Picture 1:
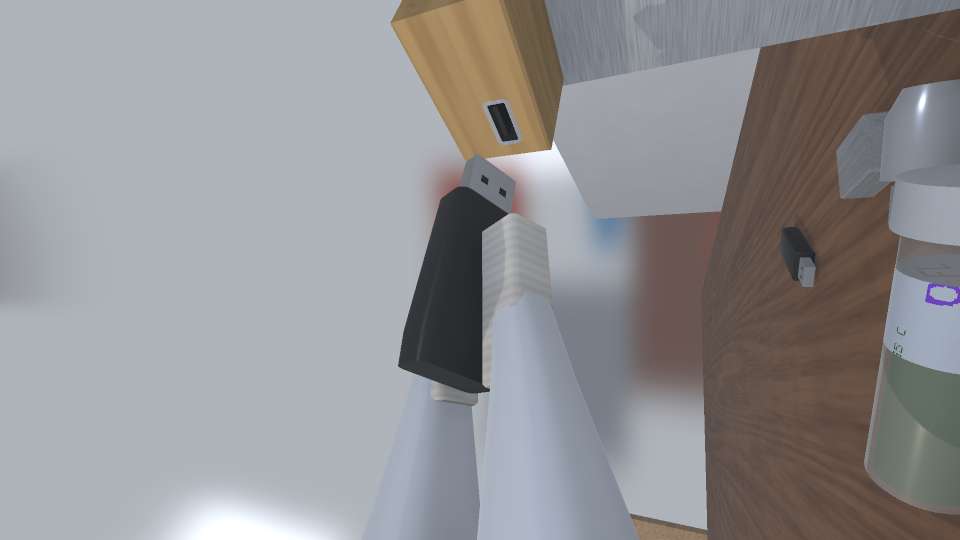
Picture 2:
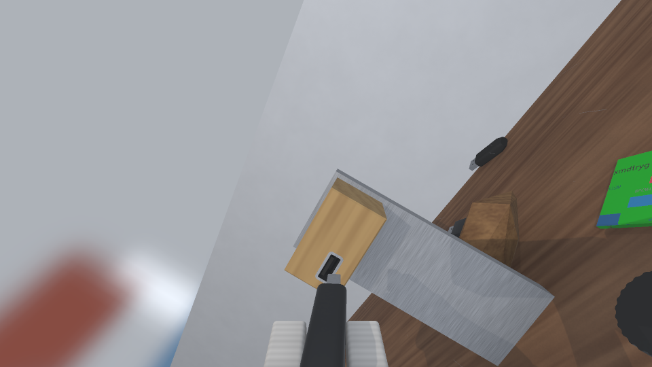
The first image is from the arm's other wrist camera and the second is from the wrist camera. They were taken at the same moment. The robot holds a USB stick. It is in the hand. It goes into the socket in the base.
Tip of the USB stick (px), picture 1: (491, 171)
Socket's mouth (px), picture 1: (503, 123)
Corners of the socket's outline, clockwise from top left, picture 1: (486, 105), (504, 102), (518, 139), (502, 141)
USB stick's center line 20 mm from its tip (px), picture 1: (476, 243)
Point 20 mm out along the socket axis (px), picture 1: (488, 180)
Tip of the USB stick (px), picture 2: (334, 289)
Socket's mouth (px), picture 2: (329, 268)
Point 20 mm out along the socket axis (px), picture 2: (323, 292)
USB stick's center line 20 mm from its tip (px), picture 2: (329, 325)
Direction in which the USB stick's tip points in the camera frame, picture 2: [0.09, -0.18, 0.98]
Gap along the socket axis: 21.2 mm
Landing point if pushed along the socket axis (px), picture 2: (338, 263)
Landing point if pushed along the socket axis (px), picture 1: (507, 109)
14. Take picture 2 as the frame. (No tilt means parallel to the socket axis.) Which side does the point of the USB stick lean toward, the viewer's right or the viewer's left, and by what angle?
The viewer's left, 2°
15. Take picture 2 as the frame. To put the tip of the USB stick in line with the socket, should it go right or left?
Left
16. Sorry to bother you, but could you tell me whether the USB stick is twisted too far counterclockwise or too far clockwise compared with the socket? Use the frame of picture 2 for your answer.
Counterclockwise
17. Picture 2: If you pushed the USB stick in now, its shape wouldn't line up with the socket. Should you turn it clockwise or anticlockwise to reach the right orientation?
Turn it clockwise.
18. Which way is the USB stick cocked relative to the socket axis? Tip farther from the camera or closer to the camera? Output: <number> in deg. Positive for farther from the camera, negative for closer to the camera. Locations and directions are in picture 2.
-1
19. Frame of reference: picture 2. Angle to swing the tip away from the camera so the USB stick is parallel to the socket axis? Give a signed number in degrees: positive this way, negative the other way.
+1
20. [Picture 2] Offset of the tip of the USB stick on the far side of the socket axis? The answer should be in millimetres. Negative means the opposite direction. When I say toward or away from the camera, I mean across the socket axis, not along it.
-3.0
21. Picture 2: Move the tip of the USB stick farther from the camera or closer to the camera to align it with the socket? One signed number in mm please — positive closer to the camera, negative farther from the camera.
-3.0
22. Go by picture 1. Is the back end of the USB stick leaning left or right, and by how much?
Right, 2°
